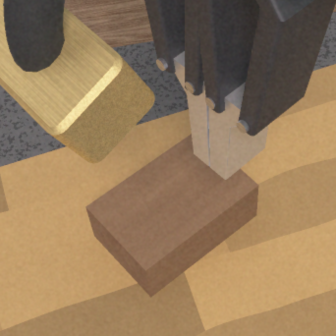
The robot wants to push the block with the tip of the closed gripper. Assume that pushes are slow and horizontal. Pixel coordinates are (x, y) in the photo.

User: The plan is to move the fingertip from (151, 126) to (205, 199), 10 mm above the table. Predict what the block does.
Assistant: It slides, and turns clockwise by about 40° (seen from above).
